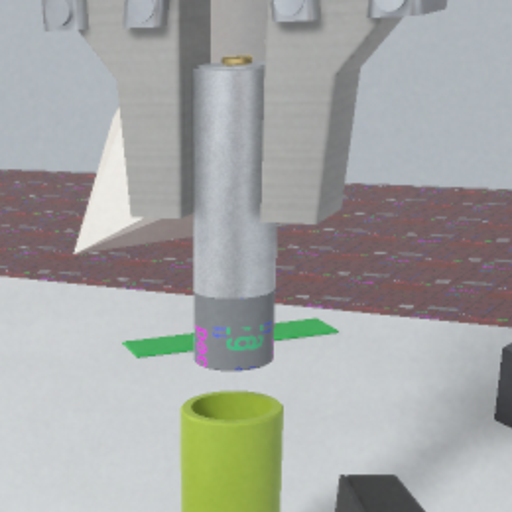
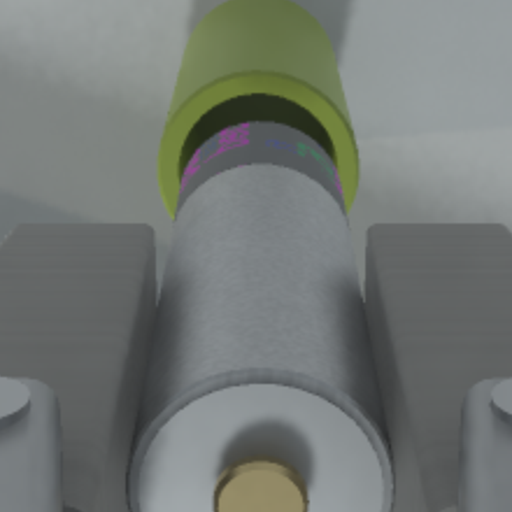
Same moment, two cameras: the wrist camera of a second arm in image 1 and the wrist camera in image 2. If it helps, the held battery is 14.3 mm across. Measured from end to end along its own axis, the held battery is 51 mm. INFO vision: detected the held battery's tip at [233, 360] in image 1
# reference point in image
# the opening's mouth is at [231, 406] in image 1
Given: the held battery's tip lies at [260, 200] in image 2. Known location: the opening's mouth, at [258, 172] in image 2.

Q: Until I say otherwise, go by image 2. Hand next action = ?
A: It's lined up and straight, so slide it straight in.
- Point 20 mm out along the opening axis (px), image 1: [232, 299]
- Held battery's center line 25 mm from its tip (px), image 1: [235, 220]
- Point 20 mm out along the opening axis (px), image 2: [257, 245]
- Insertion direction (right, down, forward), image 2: [0.00, -0.40, 0.92]
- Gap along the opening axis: 8.8 mm
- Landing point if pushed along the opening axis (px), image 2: [260, 171]
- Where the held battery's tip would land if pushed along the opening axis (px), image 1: [233, 406]
